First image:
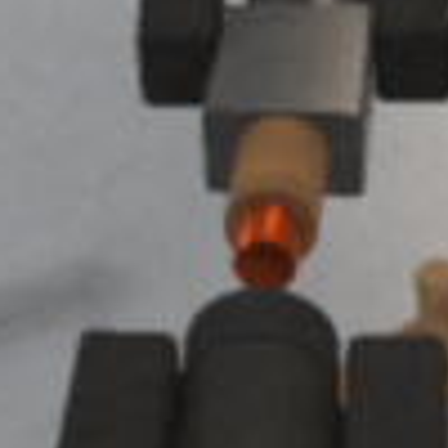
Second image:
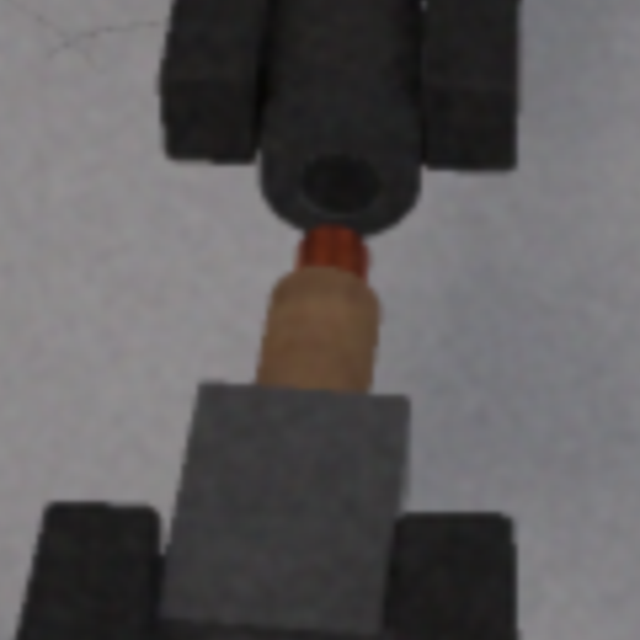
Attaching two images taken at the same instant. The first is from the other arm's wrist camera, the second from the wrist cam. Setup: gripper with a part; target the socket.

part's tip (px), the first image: x=264, y=267
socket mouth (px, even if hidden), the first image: x=262, y=346
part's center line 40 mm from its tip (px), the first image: x=306, y=18
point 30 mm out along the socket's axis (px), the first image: x=271, y=135
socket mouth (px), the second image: x=339, y=186
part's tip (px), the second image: x=334, y=251
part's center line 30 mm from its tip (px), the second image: x=280, y=600
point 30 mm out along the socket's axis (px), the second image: x=322, y=514
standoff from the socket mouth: 8.1 mm
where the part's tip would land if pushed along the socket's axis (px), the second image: x=338, y=170
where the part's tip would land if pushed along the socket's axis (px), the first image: x=261, y=330
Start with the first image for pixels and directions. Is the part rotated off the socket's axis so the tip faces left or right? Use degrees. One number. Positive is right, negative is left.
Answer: -4
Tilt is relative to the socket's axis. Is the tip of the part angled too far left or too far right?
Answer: Too far left
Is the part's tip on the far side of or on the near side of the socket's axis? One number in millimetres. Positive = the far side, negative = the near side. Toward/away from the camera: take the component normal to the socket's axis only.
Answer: -1.5
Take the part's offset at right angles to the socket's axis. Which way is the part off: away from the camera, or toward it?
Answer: toward
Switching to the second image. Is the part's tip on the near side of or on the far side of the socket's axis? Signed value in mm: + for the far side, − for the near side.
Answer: -1.5
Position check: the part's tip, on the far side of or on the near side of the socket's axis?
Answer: near side
